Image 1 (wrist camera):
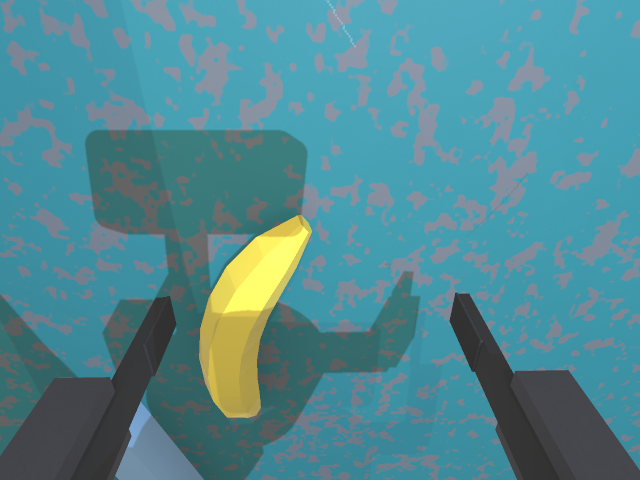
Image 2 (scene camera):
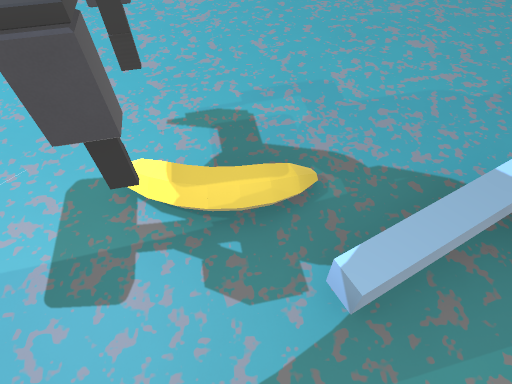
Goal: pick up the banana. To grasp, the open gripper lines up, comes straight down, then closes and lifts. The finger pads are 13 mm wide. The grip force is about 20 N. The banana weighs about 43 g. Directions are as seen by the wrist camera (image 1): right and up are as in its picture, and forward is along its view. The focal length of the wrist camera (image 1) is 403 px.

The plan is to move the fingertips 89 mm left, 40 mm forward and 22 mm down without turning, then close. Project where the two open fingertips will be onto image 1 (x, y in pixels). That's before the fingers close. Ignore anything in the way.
[6, 345] and [225, 342]

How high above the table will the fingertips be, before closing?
16 mm

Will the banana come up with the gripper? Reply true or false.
false

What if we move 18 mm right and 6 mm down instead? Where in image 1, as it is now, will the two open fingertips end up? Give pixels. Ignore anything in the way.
[224, 328] and [502, 325]

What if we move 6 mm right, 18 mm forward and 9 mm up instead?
[205, 280] and [452, 277]

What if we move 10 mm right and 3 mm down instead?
[202, 320] and [480, 316]

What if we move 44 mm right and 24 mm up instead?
[301, 242] and [578, 239]

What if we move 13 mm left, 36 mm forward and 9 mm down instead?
[173, 317] and [395, 314]

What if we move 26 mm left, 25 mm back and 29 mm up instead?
[49, 225] and [388, 222]

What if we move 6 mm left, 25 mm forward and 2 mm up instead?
[180, 293] and [417, 291]
